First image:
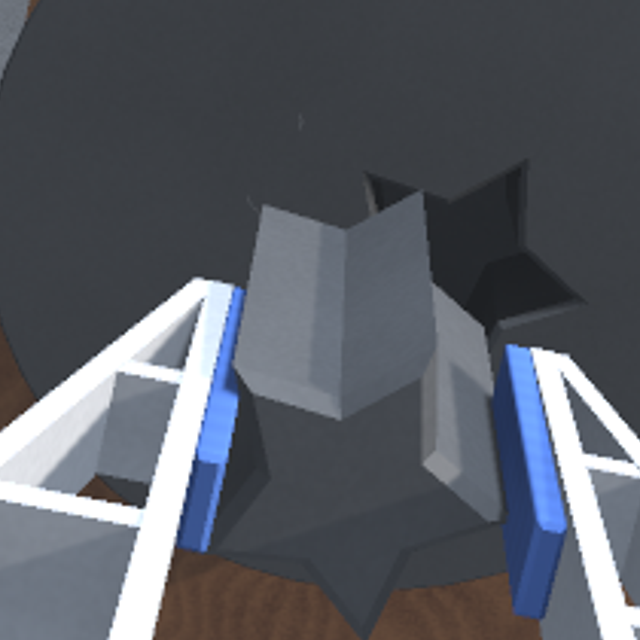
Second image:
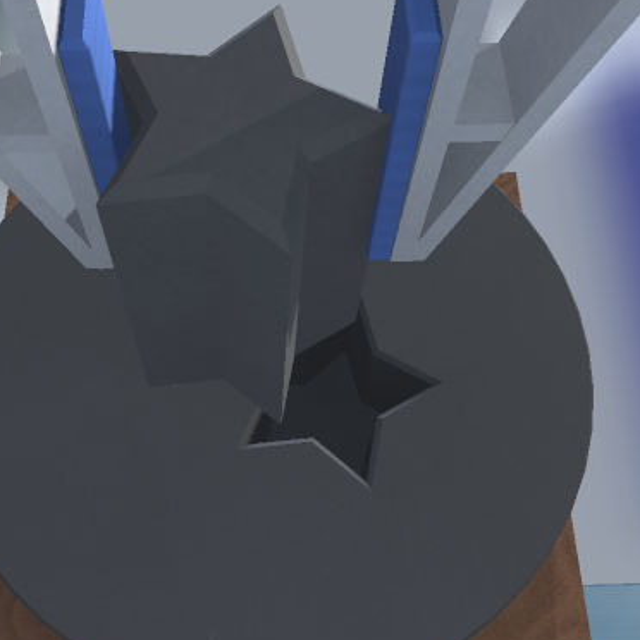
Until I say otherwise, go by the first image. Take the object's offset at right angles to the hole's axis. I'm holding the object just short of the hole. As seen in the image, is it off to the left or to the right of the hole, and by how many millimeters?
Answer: To the left, 10.9 mm
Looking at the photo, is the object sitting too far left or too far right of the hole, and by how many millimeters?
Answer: Too far left, 10.9 mm
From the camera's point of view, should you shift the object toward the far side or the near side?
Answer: The far side
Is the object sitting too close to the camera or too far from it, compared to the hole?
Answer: Too close
